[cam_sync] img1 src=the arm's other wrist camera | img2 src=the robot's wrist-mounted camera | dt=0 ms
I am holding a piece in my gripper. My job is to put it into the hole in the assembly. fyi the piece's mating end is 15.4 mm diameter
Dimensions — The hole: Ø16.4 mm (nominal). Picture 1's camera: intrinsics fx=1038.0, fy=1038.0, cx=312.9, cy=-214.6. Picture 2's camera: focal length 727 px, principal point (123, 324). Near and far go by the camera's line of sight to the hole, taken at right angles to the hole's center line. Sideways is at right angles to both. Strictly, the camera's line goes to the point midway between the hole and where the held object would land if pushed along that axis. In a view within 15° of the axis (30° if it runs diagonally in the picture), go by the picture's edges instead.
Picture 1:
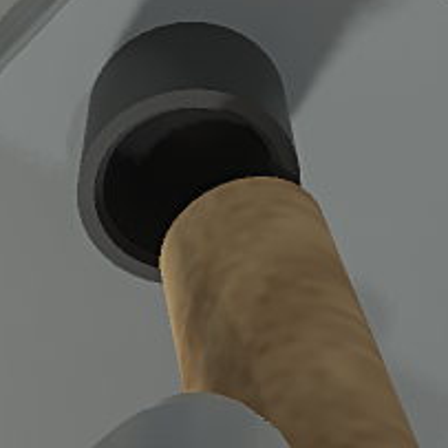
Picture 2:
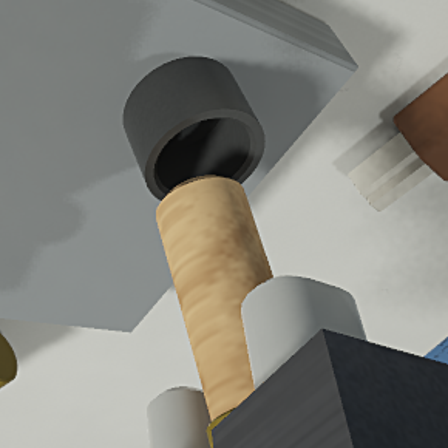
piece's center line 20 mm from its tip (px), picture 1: (296, 420)
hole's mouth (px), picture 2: (205, 161)
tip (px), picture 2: (197, 196)
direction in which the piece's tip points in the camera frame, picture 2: [-0.21, -0.89, 0.40]
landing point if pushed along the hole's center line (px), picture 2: (192, 184)
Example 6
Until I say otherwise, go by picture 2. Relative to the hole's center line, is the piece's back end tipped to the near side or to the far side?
far side
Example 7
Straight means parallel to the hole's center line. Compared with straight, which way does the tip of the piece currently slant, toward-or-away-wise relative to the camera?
Toward the camera
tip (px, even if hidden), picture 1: (240, 232)
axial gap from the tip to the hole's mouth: 3 mm
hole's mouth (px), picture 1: (190, 189)
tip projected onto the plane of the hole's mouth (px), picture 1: (238, 213)
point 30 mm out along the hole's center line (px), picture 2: (273, 302)
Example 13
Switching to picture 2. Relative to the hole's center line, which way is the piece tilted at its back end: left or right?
left
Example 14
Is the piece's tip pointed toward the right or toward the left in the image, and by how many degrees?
Toward the right, 6°
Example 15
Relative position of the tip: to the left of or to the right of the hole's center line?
left
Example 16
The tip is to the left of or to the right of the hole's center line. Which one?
left
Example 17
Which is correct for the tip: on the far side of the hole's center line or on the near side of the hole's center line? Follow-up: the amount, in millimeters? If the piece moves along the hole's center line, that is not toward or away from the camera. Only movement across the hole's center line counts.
far side, 4 mm
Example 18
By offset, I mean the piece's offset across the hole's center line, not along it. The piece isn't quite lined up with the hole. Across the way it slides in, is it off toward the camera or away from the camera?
away
